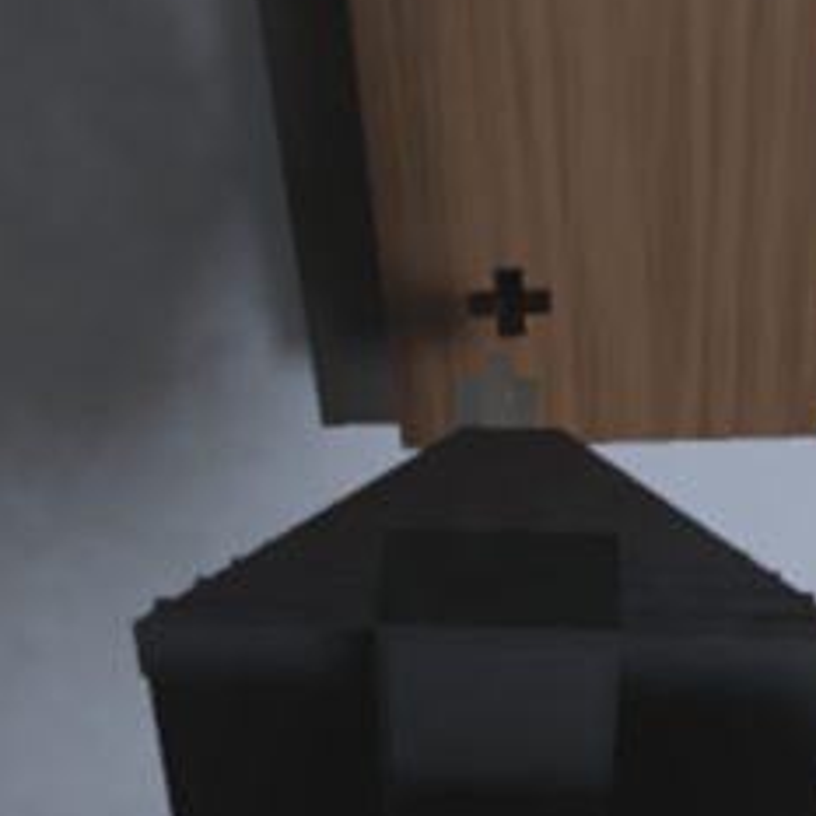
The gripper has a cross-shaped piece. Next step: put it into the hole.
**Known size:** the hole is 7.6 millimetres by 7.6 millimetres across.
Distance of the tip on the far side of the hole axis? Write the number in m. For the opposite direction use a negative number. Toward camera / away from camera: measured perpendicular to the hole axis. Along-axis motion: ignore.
0.0007
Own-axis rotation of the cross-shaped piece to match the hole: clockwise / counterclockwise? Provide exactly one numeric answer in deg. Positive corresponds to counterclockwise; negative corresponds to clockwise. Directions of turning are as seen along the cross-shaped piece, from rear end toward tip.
4
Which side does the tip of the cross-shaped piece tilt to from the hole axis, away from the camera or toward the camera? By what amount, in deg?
8 degrees away
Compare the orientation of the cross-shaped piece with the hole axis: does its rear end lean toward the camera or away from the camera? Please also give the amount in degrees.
8 degrees toward
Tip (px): (497, 386)
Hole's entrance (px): (509, 302)
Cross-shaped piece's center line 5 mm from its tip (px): (495, 415)
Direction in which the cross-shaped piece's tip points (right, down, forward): [0.05, -0.55, 0.83]
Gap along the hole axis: 0.0118 m
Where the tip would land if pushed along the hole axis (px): (500, 309)
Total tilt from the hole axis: 8 degrees
